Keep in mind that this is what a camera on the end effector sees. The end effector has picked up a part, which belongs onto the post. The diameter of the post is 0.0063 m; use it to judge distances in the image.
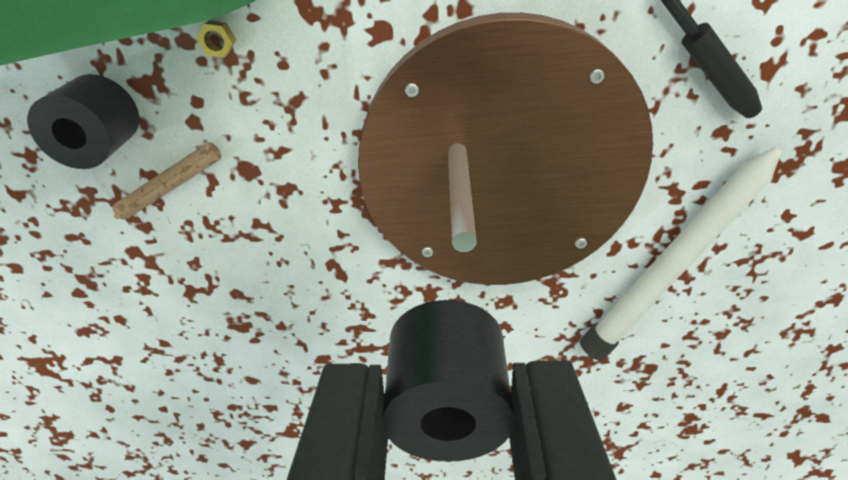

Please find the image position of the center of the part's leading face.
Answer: (446, 340)
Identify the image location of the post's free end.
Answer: (464, 242)
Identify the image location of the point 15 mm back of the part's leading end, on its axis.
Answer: (447, 396)
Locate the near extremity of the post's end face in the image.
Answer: (463, 232)
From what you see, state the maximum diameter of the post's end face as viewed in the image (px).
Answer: 24 px
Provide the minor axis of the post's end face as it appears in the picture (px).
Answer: 20 px
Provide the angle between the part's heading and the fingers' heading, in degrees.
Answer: 3.3°
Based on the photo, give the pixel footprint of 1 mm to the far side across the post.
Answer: 3.2
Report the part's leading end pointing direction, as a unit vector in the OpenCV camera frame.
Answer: [0.02, -0.59, 0.81]
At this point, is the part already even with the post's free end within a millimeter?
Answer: no
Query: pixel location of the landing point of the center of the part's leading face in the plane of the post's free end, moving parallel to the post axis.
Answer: (444, 260)
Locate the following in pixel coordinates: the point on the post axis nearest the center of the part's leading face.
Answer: (470, 320)
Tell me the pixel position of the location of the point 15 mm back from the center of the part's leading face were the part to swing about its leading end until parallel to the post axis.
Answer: (447, 395)
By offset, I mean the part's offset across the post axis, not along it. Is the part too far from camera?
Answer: Yes
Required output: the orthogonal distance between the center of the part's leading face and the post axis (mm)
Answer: 7.7 mm
